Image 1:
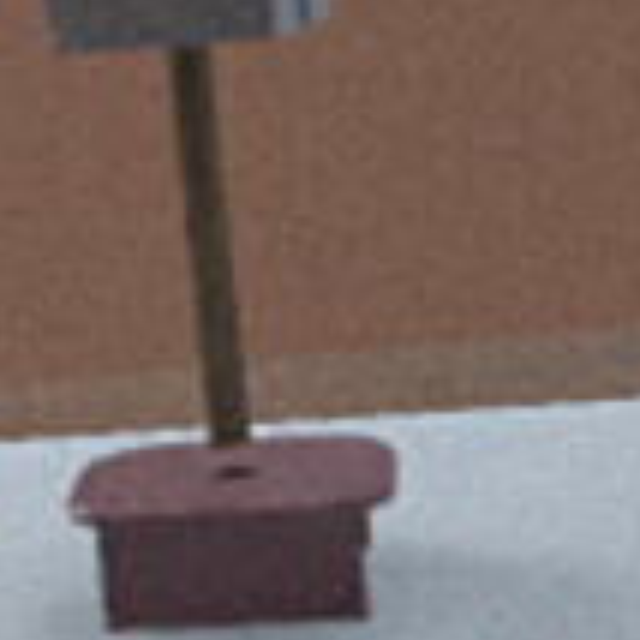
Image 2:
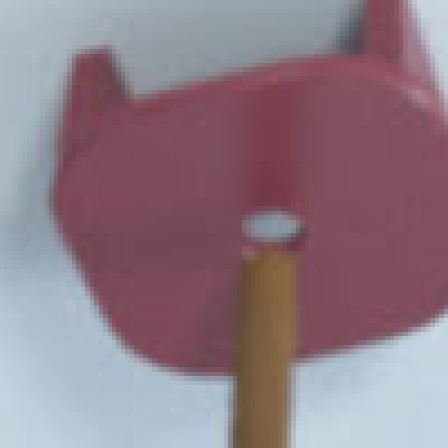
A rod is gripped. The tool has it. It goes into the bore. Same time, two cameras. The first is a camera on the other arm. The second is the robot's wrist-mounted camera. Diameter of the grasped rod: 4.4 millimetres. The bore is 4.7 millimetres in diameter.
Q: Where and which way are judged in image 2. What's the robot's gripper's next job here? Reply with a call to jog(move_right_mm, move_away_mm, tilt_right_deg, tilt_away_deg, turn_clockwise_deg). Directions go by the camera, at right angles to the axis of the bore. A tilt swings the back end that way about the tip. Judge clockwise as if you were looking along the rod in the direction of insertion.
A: jog(0.2, 0.0, 0, 0, 0)
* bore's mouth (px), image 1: (234, 472)
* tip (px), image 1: (230, 442)
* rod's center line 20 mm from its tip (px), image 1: (208, 242)
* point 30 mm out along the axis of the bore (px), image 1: (202, 171)
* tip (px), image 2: (268, 270)
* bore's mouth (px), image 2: (271, 236)
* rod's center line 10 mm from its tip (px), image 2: (262, 390)
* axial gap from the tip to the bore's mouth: 3 mm
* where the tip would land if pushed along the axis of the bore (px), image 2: (269, 236)
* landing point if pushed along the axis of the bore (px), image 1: (233, 473)

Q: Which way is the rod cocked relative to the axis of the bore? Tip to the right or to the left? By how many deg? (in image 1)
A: 0°

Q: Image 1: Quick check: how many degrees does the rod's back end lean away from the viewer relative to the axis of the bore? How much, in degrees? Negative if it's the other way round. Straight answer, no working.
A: 0
